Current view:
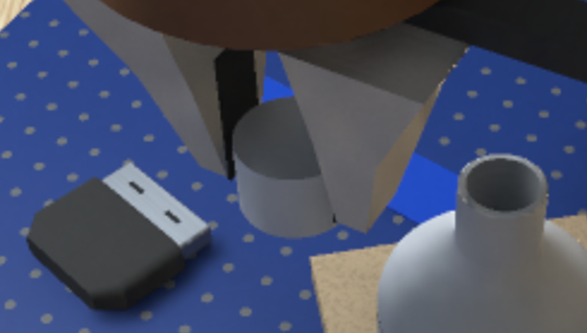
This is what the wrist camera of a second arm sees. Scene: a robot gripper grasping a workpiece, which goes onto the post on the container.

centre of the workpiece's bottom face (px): (297, 195)
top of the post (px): (503, 184)
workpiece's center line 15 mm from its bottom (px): (293, 139)
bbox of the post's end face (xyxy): [457, 152, 548, 217]
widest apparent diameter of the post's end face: 92 px
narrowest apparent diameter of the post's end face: 64 px
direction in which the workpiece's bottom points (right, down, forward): [0.01, 0.72, 0.70]
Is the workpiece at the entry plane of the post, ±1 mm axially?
no
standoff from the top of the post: 0.26 cm
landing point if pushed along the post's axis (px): (297, 205)
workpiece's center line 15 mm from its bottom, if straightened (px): (293, 139)
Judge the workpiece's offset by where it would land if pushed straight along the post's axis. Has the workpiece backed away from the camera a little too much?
No
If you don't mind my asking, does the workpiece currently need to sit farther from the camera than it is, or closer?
farther
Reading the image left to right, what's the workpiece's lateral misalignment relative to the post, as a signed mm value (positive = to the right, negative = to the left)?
-39.9 mm
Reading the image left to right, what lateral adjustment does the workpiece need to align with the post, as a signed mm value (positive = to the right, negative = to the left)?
+39.9 mm
